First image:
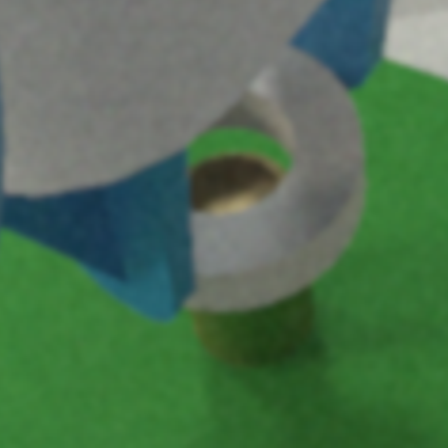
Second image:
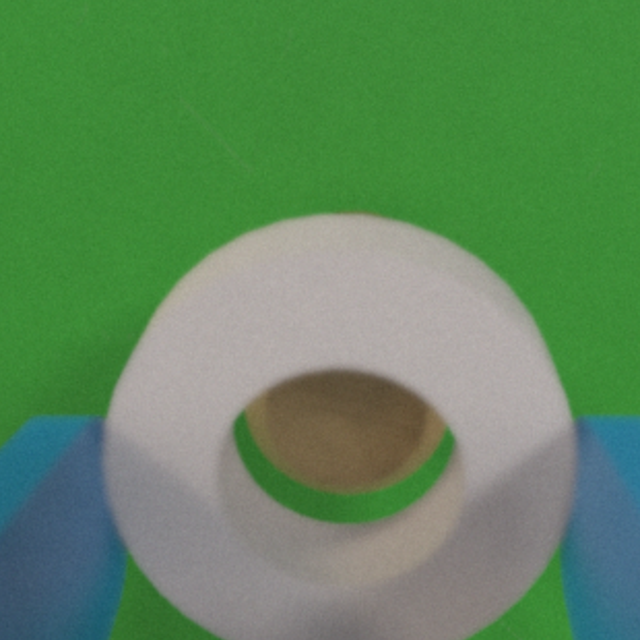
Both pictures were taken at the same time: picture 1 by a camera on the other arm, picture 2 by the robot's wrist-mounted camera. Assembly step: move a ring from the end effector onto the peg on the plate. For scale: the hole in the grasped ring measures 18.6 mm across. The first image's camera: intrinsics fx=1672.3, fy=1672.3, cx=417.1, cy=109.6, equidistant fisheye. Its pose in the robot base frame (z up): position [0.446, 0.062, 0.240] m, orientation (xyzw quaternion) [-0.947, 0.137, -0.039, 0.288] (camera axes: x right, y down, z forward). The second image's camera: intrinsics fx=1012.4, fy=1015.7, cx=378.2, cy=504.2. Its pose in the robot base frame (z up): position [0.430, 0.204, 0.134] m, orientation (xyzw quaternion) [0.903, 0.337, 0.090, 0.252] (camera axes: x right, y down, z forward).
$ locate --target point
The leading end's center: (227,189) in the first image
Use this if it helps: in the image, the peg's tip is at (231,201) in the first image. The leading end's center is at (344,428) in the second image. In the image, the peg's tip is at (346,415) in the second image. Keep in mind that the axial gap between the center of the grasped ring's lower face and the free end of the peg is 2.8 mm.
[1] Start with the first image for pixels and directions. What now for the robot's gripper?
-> It's lined up and straight, so guide it straight on.
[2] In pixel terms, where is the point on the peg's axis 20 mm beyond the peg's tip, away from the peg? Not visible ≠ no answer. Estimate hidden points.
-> (214,114)
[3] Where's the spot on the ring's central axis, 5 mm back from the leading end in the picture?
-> (223,168)
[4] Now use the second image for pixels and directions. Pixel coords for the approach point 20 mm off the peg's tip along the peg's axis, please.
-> (335,545)
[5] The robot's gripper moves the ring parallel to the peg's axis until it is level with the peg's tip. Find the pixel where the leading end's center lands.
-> (345,413)
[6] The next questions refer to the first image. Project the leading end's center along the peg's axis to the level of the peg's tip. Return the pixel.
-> (229,200)
